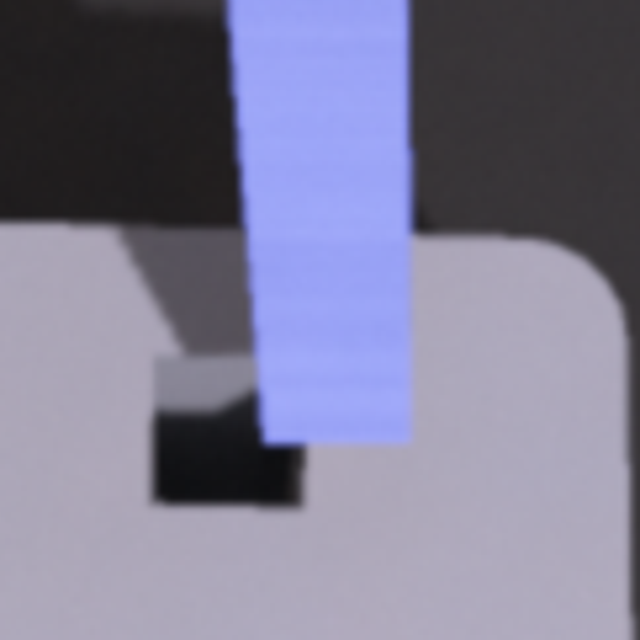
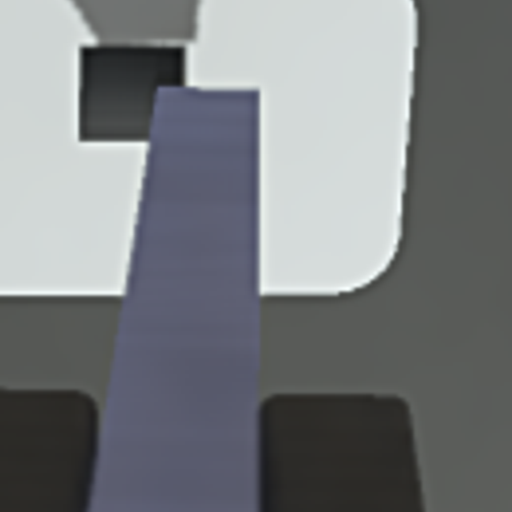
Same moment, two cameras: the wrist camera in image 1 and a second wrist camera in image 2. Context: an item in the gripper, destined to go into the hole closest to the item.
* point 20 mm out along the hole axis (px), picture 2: (135, 236)
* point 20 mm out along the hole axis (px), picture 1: (240, 308)
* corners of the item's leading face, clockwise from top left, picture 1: (267, 311), (409, 311), (409, 442), (264, 442)
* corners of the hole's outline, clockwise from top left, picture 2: (78, 45), (187, 45), (186, 141), (79, 141)
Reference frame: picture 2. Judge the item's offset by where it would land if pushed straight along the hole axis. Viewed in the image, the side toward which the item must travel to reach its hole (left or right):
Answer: Left
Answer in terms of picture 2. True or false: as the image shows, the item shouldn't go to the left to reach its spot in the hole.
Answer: False
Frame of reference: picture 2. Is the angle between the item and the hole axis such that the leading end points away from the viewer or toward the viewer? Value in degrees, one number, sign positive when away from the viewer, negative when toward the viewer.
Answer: 9
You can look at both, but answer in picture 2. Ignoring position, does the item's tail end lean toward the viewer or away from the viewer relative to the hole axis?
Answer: toward
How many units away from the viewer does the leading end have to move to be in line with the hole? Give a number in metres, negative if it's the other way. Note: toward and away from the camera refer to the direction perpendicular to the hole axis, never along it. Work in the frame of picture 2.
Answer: 0.0004
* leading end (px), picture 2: (208, 136)
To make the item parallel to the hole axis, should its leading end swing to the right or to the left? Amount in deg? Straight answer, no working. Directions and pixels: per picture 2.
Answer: left, 4 degrees
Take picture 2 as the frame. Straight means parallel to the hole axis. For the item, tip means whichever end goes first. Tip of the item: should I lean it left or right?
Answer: Left.
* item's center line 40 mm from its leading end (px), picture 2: (186, 407)
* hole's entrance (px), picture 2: (132, 94)
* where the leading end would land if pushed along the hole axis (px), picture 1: (329, 421)
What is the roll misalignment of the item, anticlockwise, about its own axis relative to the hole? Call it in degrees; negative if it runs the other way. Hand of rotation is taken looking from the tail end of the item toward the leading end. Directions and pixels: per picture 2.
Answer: 0
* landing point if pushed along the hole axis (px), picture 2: (203, 85)
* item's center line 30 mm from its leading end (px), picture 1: (324, 72)
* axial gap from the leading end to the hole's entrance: 0.0078 m
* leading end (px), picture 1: (337, 376)
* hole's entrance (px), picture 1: (228, 431)
